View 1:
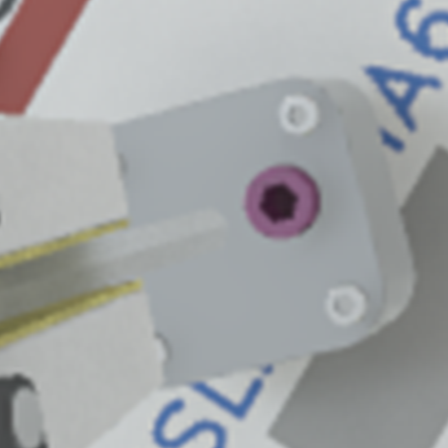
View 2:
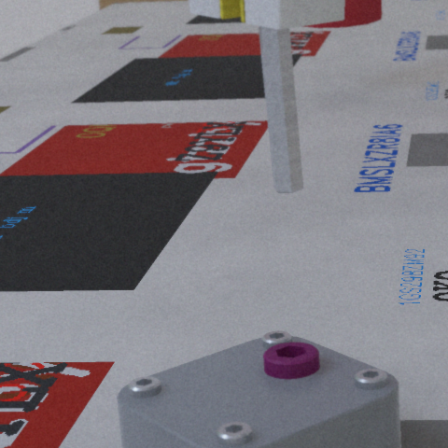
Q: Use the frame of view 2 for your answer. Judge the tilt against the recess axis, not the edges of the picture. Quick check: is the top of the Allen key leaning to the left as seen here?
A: Yes.
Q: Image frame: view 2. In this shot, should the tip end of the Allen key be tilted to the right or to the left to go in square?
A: It should be tilted to the left.
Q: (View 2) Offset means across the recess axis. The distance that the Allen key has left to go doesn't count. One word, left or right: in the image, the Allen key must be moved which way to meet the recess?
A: left
